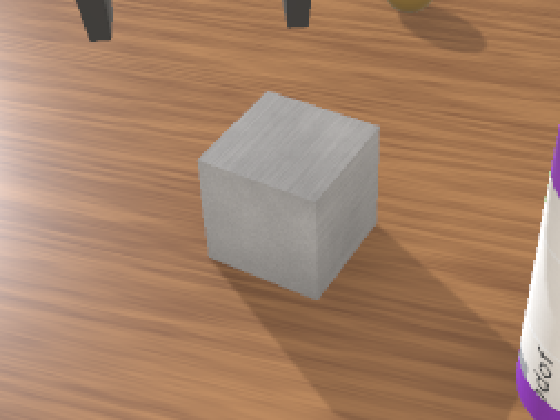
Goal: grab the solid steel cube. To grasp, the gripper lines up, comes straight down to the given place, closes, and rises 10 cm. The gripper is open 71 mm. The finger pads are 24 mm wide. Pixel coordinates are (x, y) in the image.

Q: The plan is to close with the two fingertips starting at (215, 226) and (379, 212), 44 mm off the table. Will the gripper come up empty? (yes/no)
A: yes
